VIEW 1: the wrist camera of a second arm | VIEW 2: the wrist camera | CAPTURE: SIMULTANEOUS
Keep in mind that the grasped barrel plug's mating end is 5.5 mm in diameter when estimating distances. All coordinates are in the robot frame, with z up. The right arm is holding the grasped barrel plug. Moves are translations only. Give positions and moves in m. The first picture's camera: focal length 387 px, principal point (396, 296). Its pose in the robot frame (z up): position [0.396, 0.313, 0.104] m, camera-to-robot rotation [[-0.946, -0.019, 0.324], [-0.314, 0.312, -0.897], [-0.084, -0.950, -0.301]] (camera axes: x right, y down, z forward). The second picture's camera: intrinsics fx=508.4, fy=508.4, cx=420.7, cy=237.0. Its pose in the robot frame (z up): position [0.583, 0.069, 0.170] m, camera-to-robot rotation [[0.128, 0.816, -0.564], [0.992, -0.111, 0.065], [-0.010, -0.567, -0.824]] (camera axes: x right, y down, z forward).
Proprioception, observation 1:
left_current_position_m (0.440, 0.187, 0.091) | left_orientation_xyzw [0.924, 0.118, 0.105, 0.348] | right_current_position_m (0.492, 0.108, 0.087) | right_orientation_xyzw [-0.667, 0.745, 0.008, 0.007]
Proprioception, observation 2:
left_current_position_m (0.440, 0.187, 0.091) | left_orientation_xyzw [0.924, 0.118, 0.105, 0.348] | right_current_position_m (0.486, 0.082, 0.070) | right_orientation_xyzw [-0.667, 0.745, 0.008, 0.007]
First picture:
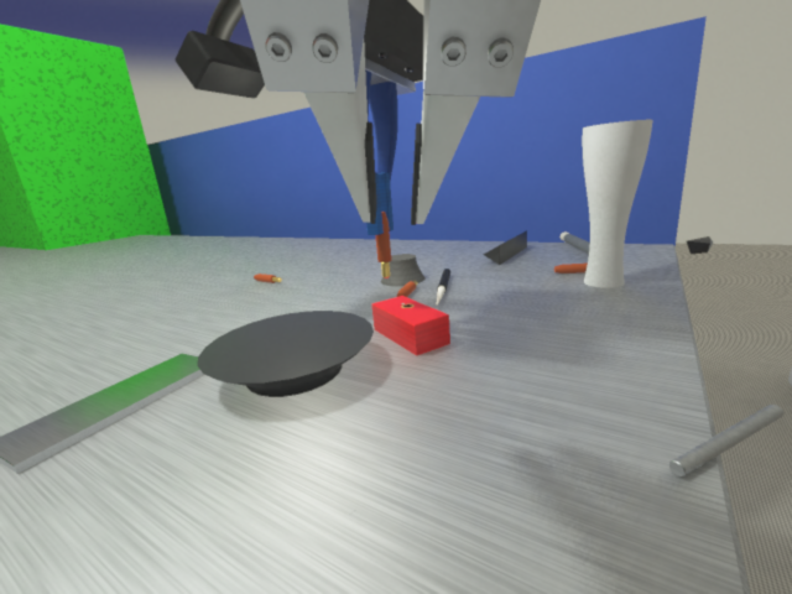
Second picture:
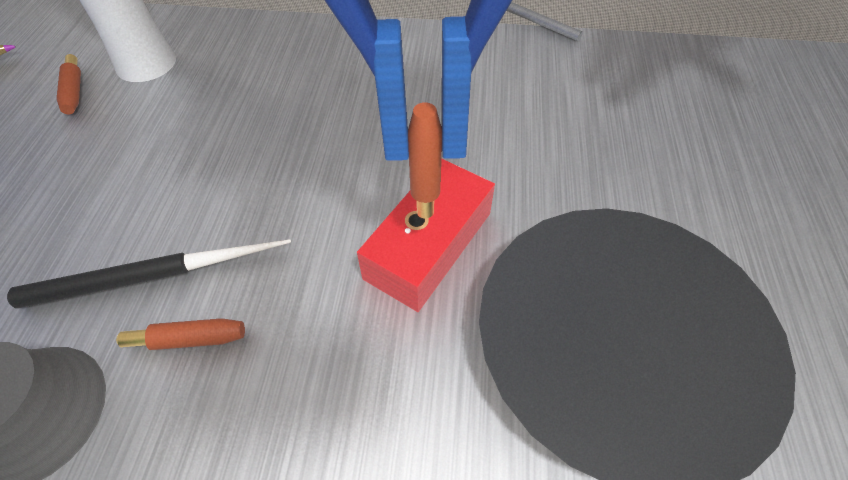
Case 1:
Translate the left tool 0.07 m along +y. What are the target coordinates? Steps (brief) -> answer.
Now at (0.440, 0.187, 0.091)
Move by (0.000, 0.070, 0.000)
x: 0.440 + 0.000 = 0.440
y: 0.187 + 0.070 = 0.257
z: 0.091 + 0.000 = 0.091
Answer: (0.440, 0.257, 0.091)

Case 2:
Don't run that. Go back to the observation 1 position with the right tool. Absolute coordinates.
(0.492, 0.108, 0.087)
